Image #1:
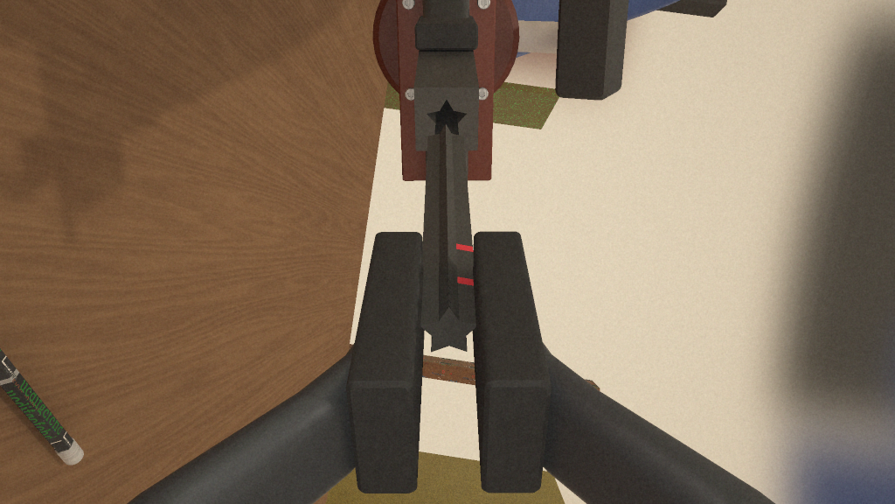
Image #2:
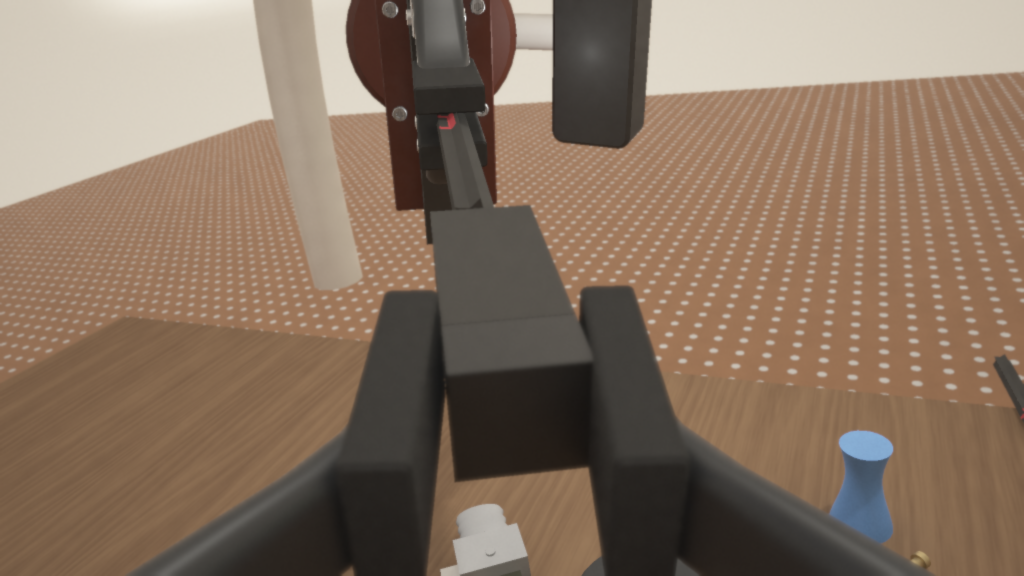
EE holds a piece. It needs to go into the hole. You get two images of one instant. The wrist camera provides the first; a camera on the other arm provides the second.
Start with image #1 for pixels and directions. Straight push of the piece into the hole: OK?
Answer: Yes. It's lined up and straight, so push it straight in.
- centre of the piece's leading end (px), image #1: [445, 141]
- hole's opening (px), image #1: [446, 120]
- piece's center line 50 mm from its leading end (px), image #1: [447, 264]
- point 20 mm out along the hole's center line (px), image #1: [446, 152]
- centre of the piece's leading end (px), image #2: [474, 218]
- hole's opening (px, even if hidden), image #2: [482, 251]
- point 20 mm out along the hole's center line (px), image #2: [471, 204]
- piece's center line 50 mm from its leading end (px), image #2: [453, 134]
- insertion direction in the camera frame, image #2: [0.14, 0.48, -0.87]
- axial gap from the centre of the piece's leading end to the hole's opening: 14 mm
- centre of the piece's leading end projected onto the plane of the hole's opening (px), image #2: [482, 253]
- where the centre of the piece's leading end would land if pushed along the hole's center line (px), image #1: [445, 120]
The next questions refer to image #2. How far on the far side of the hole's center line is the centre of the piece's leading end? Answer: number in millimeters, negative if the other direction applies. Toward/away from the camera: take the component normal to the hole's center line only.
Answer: 0
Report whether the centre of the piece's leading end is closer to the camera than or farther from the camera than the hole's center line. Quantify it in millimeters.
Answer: 0 mm
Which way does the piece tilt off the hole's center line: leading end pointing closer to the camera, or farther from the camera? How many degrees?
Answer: 0°
